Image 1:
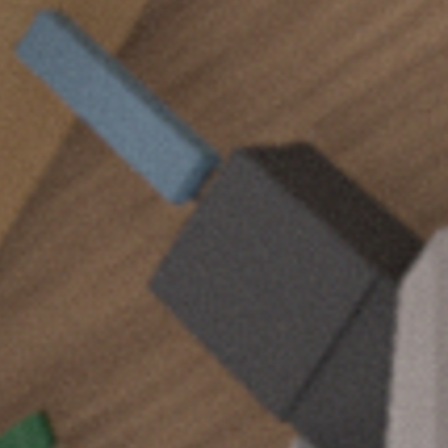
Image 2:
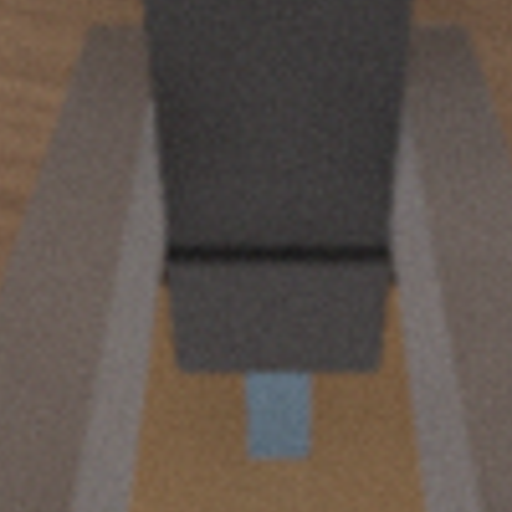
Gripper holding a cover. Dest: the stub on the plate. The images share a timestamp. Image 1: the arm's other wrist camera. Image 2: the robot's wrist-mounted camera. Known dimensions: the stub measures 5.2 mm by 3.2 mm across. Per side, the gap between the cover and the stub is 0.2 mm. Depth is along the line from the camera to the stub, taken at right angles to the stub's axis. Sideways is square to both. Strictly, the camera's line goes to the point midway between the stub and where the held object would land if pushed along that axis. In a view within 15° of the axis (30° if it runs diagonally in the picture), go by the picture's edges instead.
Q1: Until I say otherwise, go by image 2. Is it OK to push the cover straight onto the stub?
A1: Yes. It's lined up and straight, so guide it straight on.
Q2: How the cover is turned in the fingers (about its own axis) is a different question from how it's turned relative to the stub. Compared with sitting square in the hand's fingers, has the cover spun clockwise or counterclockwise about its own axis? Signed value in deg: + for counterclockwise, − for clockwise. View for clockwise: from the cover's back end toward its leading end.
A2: 0
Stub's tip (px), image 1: (202, 184)
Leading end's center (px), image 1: (230, 211)
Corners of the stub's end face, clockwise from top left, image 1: (206, 163), (224, 162), (197, 204), (179, 206)
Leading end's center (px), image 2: (278, 285)
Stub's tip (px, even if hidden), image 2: (278, 309)
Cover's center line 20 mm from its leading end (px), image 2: (278, 138)
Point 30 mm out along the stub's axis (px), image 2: (278, 84)
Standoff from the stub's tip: 4 mm
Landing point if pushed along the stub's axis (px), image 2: (278, 309)
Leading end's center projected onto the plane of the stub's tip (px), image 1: (202, 184)
